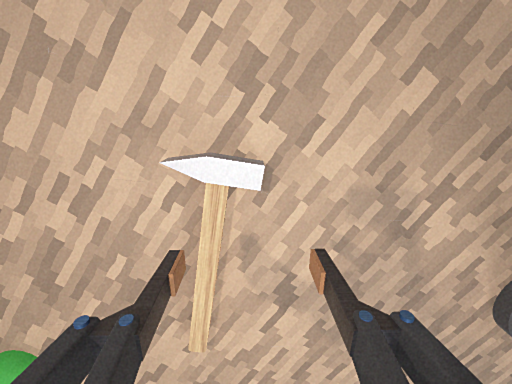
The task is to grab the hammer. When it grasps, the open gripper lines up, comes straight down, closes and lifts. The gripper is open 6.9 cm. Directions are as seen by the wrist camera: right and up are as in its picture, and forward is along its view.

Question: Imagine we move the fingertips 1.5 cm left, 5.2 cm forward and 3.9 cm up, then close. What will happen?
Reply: The fingers miss it, and close on air.
